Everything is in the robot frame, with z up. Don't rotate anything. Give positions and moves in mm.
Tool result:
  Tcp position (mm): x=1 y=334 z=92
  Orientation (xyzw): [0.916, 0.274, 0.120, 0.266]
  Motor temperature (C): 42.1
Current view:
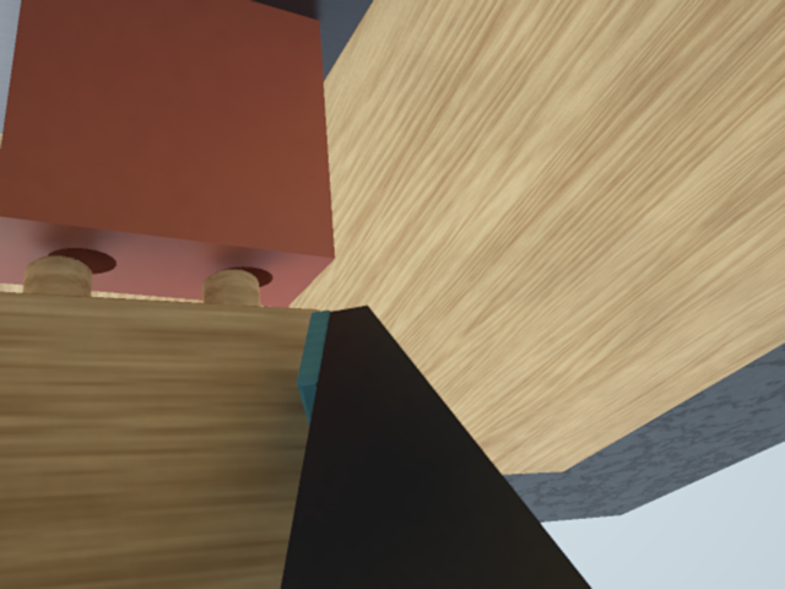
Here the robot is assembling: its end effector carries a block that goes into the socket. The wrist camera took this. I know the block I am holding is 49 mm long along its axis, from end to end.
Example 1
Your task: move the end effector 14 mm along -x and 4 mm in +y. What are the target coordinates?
x=-13 y=338 z=92
